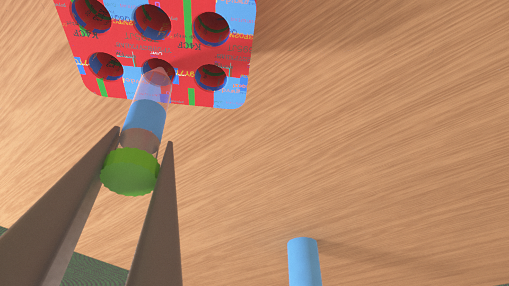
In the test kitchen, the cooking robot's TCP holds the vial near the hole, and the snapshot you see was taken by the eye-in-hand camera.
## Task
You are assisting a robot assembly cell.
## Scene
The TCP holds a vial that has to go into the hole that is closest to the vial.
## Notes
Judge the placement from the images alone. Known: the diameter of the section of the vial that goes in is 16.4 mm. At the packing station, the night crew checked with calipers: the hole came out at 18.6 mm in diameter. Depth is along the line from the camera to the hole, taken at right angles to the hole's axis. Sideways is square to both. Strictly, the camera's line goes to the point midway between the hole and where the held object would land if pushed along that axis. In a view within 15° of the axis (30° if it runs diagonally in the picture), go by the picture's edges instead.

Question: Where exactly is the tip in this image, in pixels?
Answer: x=160, y=69
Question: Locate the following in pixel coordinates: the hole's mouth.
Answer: x=159, y=73
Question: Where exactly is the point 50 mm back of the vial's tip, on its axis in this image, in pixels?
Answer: x=143, y=129
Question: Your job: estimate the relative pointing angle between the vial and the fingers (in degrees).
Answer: 6°
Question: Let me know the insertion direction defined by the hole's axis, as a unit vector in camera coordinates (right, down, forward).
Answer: [0.02, -0.73, 0.68]
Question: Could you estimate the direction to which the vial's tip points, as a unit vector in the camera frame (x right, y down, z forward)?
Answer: [-0.07, -0.70, 0.71]
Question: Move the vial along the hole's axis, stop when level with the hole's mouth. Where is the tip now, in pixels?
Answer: x=161, y=67
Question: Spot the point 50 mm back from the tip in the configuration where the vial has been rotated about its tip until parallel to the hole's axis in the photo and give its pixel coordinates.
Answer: x=134, y=133
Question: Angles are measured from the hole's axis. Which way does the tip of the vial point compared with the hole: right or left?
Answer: Left
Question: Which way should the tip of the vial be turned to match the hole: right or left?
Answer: Right
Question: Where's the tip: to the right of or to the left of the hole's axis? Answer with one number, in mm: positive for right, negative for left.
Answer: 0
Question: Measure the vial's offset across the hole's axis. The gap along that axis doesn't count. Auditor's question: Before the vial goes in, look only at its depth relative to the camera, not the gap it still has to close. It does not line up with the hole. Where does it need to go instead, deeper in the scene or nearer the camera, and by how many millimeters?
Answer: Deeper in the scene, 4 mm
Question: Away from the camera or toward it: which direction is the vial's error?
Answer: Toward the camera.
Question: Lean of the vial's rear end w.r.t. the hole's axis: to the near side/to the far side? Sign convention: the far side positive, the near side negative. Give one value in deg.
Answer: -5
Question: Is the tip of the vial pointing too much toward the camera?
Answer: No
